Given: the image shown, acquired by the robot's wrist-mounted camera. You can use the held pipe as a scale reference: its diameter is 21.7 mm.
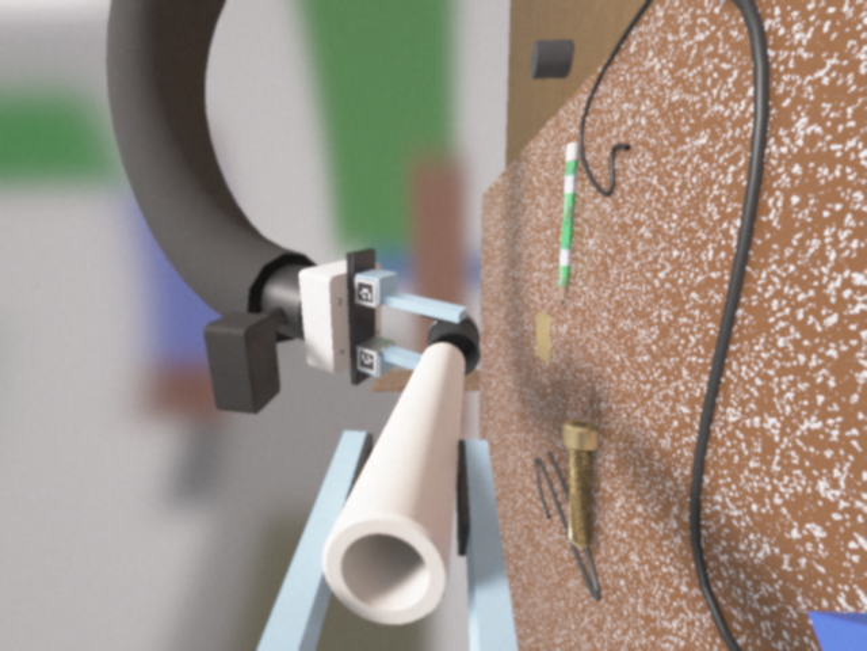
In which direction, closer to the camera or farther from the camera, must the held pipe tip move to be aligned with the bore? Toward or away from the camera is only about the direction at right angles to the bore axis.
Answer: Farther

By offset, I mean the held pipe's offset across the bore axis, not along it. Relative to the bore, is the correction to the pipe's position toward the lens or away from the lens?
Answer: Away from the lens

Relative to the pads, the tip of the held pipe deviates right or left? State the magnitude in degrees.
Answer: Right, 5°

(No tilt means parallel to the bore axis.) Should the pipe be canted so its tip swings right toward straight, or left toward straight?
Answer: Left

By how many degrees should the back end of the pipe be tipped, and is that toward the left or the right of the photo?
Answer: 4°, toward the right.

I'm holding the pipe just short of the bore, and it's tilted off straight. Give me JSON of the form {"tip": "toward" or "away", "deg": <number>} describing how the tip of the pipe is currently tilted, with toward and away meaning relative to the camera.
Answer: {"tip": "away", "deg": 12}

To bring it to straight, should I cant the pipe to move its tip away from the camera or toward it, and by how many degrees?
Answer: Tip toward the camera, 12°

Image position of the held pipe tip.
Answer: (443, 364)

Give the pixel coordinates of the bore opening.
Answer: (454, 355)

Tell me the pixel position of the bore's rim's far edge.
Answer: (454, 375)

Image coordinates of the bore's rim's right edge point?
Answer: (477, 354)

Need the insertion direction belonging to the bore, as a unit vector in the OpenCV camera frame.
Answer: [0.04, -0.37, 0.93]

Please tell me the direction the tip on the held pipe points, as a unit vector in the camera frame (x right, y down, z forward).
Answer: [0.11, -0.18, 0.98]

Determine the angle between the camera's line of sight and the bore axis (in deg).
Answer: 27°

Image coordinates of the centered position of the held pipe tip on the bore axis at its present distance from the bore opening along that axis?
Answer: (455, 372)

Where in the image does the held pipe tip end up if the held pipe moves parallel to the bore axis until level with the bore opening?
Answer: (443, 347)

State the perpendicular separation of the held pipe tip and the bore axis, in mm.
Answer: 7.5 mm
